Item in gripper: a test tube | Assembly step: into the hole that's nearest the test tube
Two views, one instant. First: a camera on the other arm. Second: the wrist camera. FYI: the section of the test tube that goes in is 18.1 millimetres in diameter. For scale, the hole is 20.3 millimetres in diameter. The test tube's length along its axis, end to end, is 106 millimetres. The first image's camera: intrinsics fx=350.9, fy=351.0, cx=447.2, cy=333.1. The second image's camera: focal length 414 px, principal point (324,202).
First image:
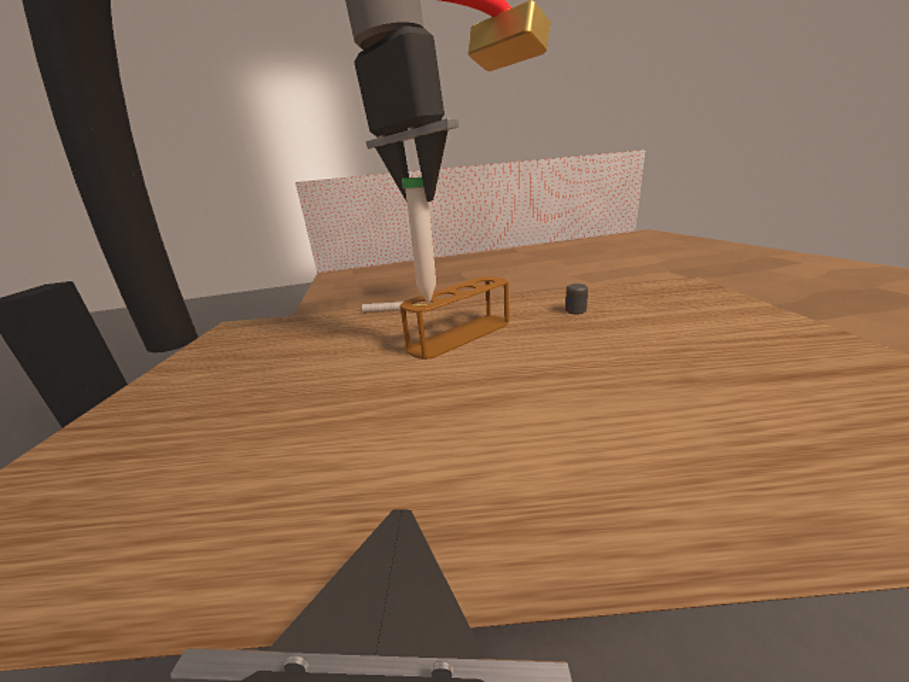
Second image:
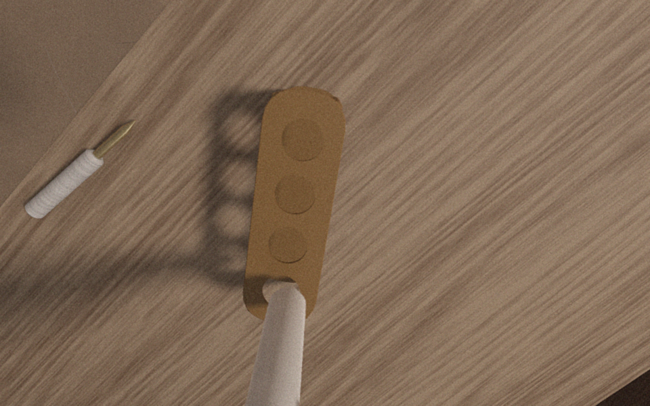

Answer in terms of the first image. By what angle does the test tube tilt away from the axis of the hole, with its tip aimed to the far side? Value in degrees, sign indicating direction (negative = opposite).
+1
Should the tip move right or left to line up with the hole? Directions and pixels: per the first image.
left
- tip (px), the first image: (428,300)
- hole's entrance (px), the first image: (422,302)
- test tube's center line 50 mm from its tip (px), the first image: (422,246)
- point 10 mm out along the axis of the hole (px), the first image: (421,292)
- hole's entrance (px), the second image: (281,292)
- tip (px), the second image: (289,288)
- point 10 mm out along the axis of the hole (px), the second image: (278,302)
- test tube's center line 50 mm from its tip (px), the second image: (280,348)
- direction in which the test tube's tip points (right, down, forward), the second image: [-0.01, -0.29, 0.96]
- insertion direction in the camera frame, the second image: [0.00, -0.29, 0.96]
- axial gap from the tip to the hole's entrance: 0.16 cm
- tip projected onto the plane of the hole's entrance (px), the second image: (289,286)
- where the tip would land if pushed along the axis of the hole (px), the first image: (428,302)
